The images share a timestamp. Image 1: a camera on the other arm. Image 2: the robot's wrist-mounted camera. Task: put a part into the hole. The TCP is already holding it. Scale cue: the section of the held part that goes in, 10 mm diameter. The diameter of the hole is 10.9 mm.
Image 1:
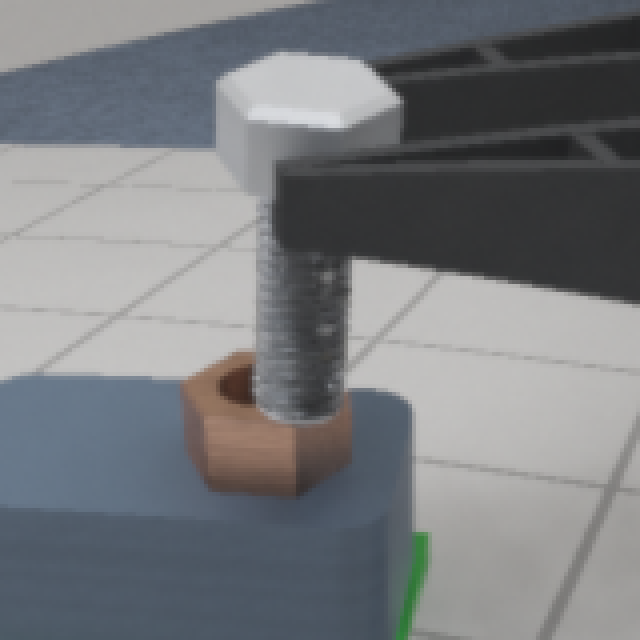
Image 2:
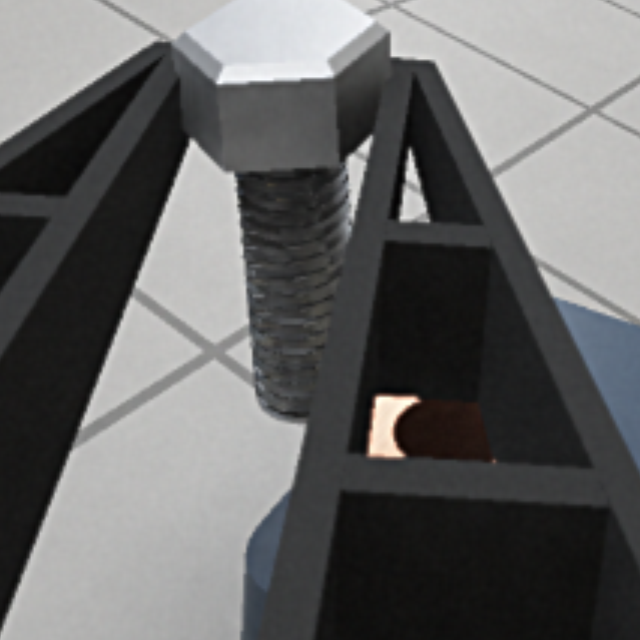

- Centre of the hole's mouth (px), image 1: (263, 384)
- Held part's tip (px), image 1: (299, 401)
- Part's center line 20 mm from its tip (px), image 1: (304, 239)
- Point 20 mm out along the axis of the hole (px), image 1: (252, 226)
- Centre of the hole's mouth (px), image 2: (449, 433)
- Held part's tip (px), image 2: (309, 389)
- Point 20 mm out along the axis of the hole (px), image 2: (468, 251)
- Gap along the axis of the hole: 4.7 mm
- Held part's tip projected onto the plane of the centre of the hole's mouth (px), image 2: (306, 430)
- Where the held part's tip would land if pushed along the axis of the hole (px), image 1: (301, 438)
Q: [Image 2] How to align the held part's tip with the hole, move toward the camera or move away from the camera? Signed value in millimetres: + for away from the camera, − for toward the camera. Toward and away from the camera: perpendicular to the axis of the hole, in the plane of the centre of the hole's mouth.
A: 0.8
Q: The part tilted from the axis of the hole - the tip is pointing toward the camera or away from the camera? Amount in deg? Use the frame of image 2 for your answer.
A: Away, 3°
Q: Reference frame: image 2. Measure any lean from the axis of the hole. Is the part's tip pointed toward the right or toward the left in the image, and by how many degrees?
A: Toward the right, 7°
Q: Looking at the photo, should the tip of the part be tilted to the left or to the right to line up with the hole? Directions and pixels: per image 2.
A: To the left.
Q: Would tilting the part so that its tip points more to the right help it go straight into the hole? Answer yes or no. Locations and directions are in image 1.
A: yes
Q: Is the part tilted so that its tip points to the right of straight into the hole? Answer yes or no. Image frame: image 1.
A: no
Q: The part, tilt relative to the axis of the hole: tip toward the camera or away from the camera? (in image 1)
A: Away
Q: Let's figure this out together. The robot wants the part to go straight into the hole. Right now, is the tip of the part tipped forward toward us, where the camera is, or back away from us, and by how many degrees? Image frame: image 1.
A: Back away from us, 6 degrees.
